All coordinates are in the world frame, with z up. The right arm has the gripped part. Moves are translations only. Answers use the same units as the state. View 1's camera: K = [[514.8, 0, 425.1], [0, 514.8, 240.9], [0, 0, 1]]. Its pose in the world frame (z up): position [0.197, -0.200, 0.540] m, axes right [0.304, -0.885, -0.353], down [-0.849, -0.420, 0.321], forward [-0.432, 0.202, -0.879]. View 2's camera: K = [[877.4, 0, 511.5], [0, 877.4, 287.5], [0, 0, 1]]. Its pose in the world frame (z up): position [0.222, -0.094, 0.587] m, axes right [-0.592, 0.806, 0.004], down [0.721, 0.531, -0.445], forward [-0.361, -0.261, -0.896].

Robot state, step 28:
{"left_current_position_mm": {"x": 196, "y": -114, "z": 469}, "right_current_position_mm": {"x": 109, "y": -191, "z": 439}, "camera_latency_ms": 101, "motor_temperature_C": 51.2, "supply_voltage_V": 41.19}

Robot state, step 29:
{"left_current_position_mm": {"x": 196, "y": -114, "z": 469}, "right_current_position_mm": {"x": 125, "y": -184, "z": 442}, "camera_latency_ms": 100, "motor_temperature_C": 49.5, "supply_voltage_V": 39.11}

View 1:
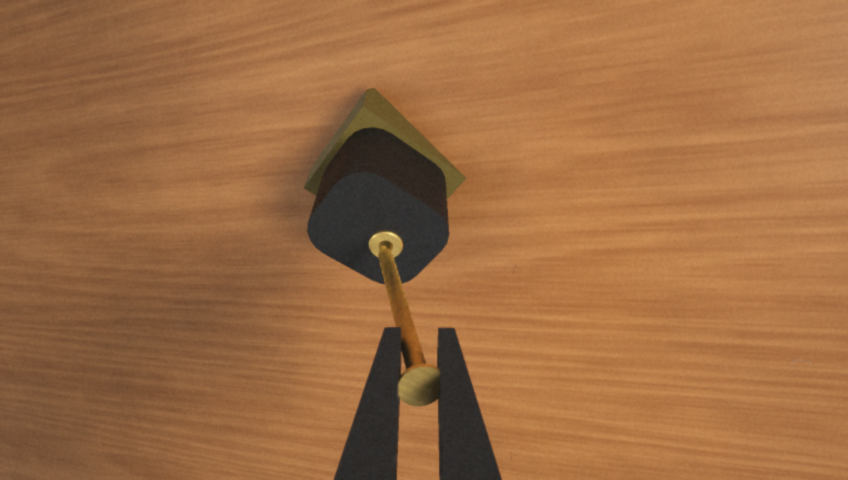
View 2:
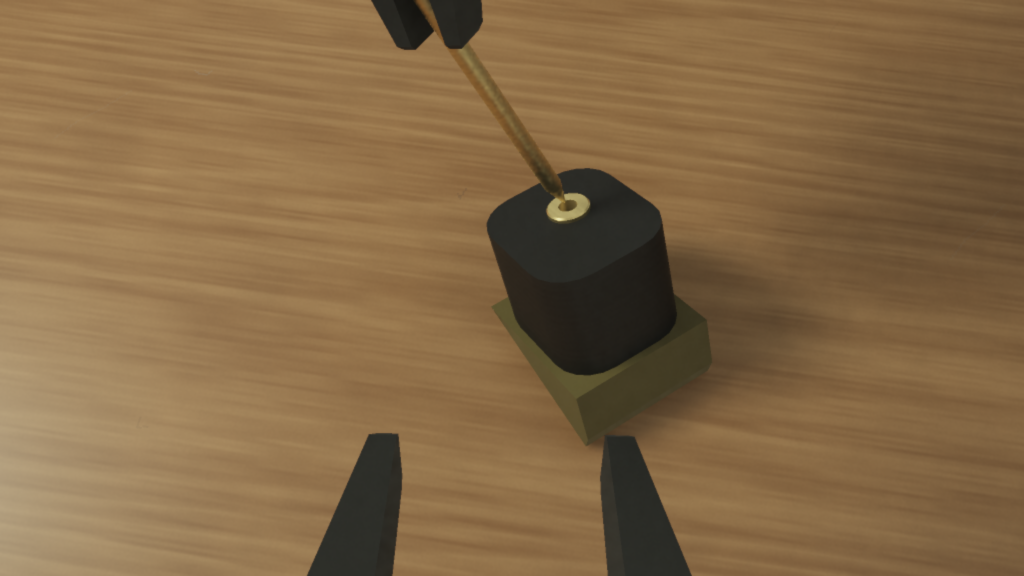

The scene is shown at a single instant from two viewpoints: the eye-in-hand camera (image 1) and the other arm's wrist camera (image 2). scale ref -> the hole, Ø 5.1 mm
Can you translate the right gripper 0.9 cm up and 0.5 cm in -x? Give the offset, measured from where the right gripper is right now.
{"x": -5, "y": 0, "z": 9}

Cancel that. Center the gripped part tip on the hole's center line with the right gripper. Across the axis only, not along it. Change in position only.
{"x": -2, "y": -1, "z": -1}
